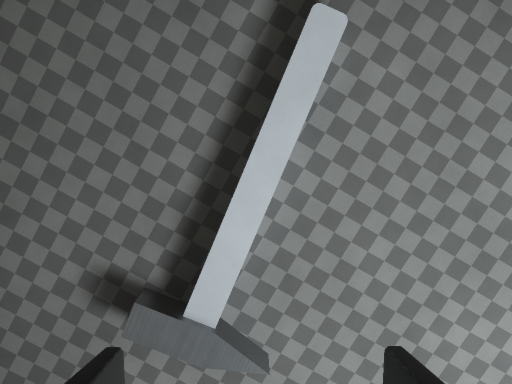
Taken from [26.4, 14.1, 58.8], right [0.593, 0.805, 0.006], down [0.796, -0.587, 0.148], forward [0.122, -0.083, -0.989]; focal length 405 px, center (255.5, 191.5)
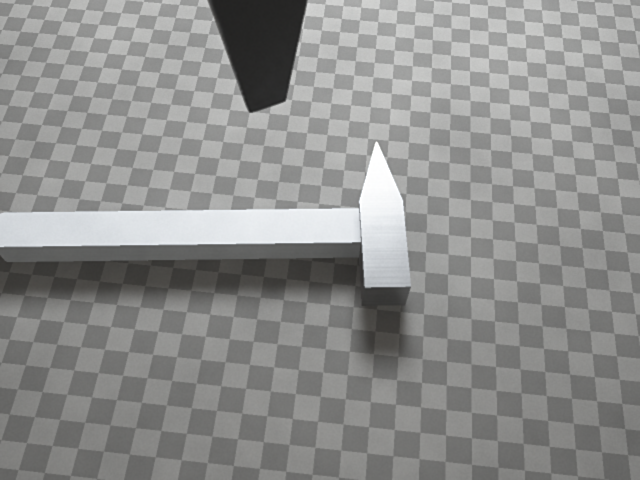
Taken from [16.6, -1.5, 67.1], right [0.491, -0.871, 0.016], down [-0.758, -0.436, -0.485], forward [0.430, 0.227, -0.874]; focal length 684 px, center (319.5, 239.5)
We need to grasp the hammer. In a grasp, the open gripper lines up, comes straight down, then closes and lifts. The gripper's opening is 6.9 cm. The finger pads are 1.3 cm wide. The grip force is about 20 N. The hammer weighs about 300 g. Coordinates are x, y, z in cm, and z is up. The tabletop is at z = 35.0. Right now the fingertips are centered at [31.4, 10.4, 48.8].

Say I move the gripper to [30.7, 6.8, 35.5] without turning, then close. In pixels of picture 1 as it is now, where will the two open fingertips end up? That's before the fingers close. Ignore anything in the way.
[139, 263] and [255, 263]

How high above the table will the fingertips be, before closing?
0.5 cm

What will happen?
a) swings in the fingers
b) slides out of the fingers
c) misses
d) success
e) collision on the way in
d

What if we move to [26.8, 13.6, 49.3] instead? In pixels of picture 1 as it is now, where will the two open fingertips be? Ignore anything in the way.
[100, 156] and [395, 156]

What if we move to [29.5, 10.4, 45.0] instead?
[124, 265] and [319, 265]

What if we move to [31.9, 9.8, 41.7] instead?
[172, 291] and [328, 291]
